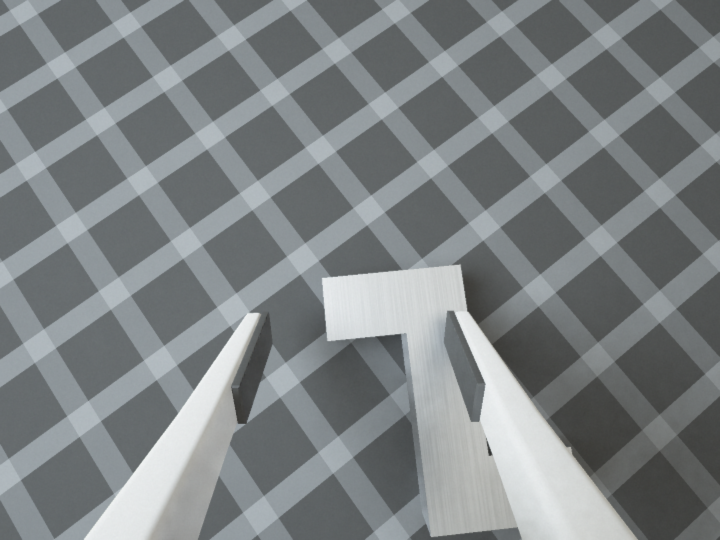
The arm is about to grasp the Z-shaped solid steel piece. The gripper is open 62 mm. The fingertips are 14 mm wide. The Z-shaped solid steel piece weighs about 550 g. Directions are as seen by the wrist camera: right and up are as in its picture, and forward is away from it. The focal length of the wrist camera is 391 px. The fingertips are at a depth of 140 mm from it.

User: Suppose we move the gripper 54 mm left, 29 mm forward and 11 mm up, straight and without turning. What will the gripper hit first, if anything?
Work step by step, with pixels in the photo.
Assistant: Path of the gripper's tip: (358, 326) to (234, 291)
Height above the table: 27 mm to 0 mm
After 9 mm, a finger hits the Z-shaped solid steel piece at (422, 334).
Answer: The Z-shaped solid steel piece
